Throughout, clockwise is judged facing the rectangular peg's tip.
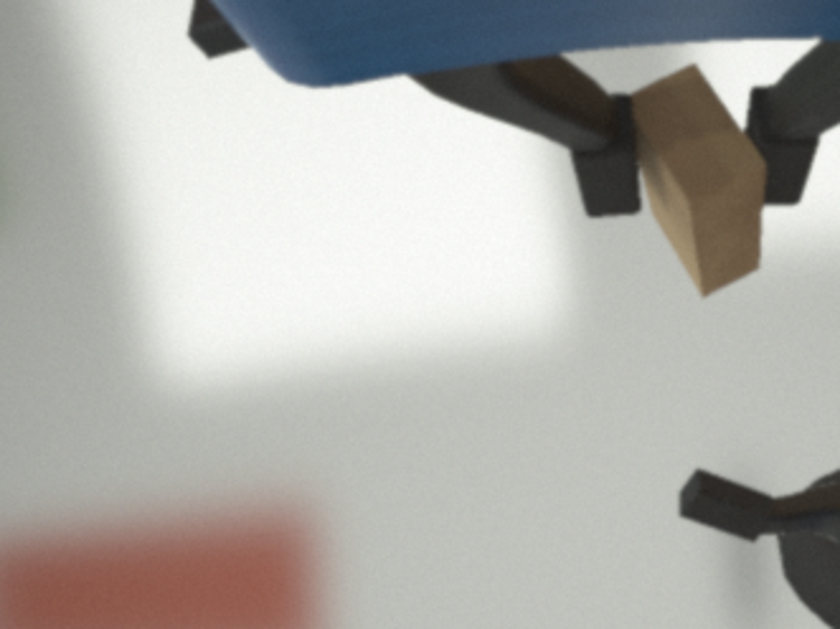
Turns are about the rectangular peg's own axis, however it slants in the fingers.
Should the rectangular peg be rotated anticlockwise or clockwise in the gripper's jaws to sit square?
Anticlockwise
